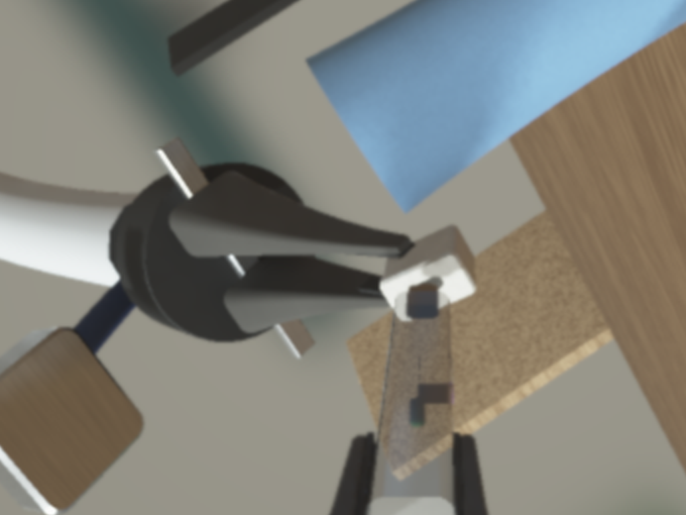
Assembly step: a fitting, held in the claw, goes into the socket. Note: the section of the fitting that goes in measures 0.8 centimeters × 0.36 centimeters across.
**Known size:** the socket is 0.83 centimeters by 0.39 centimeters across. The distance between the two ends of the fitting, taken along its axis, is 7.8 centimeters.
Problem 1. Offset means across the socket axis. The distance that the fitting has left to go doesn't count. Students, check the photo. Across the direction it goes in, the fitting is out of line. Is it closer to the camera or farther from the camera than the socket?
Closer
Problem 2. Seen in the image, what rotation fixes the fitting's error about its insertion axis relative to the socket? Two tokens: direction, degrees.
anticlockwise 27
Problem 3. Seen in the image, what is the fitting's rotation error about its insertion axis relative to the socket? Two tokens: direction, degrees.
clockwise 27
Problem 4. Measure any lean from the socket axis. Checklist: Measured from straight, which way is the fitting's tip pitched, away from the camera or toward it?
The tip is pitched 5° away from the camera.
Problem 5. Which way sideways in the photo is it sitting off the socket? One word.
left
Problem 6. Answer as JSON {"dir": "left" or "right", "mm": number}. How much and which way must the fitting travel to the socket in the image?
{"dir": "right", "mm": 1}
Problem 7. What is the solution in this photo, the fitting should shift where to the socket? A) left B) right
B
